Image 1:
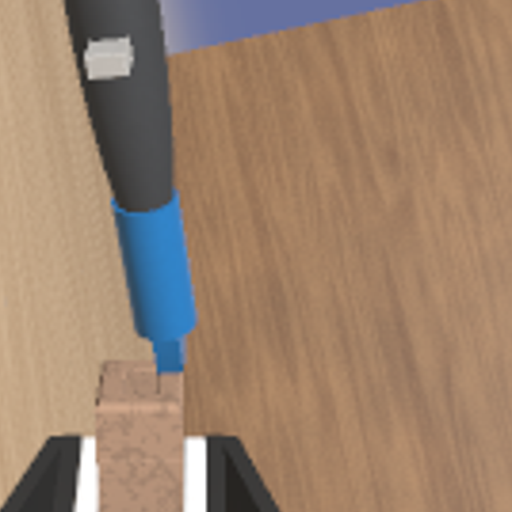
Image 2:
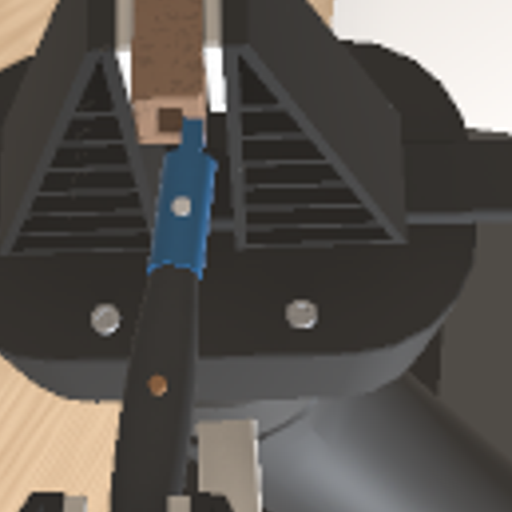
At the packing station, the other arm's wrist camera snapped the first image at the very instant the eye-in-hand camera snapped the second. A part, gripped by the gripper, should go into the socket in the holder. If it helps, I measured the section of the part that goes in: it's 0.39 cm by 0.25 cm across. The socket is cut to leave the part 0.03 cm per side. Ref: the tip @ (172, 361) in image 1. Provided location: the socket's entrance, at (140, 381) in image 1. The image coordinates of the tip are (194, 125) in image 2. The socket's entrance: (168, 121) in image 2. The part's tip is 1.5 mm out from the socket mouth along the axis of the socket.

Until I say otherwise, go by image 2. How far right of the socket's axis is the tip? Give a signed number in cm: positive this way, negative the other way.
0.29

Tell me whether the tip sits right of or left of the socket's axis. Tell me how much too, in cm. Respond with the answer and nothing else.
right, 0.29 cm

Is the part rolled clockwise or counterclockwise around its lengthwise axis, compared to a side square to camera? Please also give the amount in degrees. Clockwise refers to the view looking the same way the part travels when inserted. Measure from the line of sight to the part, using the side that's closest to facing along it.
Hard to tell from this view: somewhere between 36 degrees clockwise and 9 degrees counterclockwise. A closer look or another angle would help.

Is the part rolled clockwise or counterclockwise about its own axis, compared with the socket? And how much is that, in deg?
Can't tell exactly from this view: somewhere between 30 degrees clockwise and 13 degrees counterclockwise. A closer look or another angle would help.

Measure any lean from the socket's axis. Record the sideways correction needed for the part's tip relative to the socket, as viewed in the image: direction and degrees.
Left, 7°

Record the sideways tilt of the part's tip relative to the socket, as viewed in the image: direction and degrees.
Right, 7°

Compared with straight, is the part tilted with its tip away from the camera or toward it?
It's tilted with its tip toward the camera.

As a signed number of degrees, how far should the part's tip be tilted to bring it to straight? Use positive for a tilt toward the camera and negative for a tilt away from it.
-9°

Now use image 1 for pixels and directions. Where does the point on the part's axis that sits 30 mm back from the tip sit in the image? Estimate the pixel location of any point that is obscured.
(122, 64)

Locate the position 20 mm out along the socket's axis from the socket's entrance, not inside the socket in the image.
(136, 180)

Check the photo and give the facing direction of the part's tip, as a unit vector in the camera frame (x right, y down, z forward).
[0.12, 0.86, 0.50]

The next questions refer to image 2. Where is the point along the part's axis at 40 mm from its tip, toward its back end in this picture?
(147, 484)

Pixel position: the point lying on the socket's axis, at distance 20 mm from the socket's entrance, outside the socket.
(166, 277)

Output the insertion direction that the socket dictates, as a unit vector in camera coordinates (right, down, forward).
[0.01, -0.87, 0.50]

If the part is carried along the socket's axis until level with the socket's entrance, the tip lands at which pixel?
(194, 114)

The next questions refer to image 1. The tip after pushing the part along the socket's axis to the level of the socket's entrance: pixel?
(172, 375)

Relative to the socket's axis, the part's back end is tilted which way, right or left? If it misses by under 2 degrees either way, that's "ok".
left

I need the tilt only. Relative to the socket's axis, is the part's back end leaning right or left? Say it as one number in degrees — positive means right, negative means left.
-7
